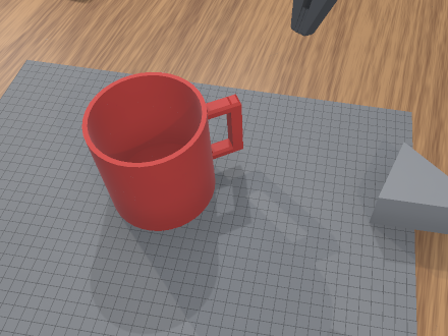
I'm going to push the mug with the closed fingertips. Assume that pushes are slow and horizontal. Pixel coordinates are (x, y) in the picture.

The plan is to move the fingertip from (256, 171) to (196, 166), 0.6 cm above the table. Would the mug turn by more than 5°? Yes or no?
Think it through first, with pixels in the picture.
In the picture, it goes mostly left.
The center of mass is at (164, 156). Projected to the push's height, it's at (169, 177).
The push's line passes above the center of mass.
Pushing left, above the center of mass, turns it counterclockwise.
Answer: Yes
